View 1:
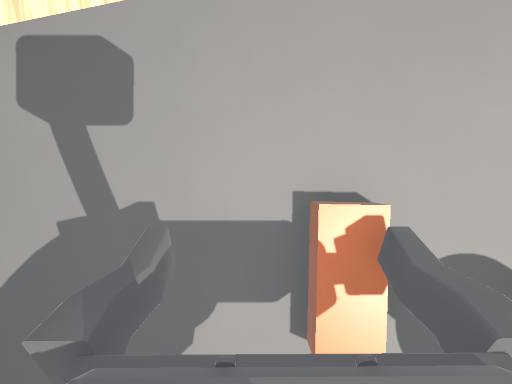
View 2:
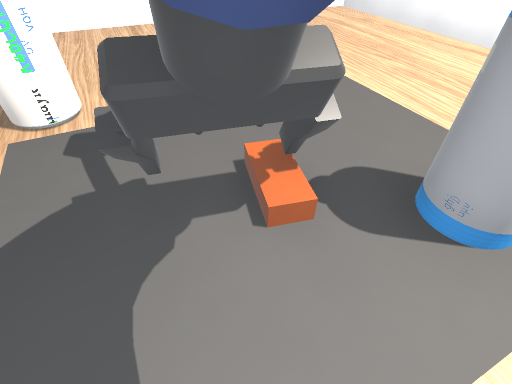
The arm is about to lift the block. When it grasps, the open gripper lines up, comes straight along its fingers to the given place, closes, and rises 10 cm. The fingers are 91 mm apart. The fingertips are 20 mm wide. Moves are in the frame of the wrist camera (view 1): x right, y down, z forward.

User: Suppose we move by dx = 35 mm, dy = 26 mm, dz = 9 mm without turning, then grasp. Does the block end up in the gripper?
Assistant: Yes.
